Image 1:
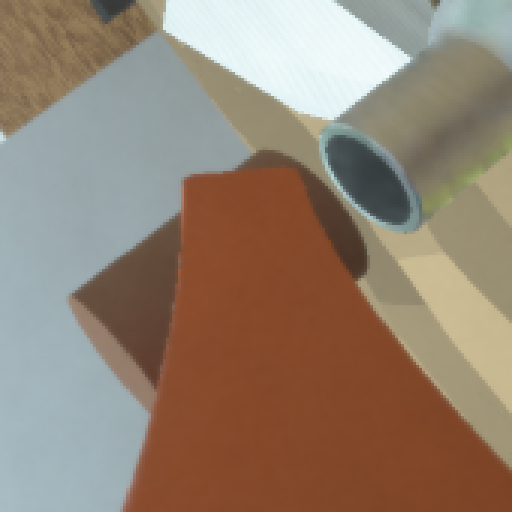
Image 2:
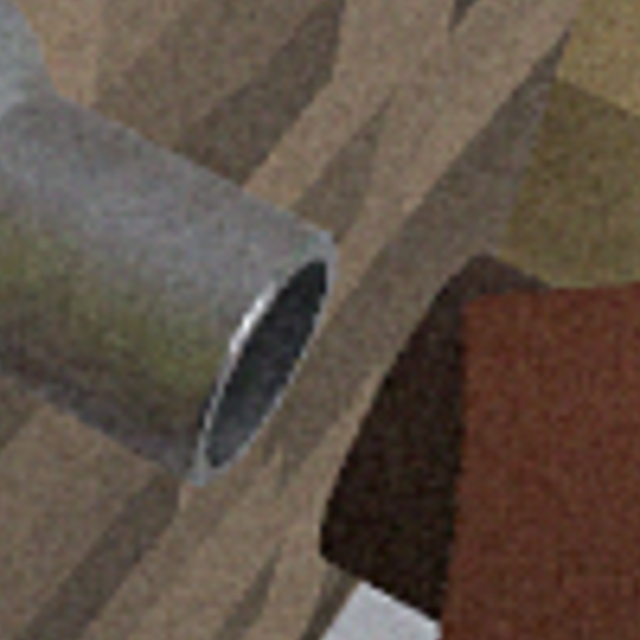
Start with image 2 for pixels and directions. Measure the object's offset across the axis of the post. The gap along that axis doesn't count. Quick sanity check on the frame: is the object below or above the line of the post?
Above
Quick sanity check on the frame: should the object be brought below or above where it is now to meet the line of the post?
Below
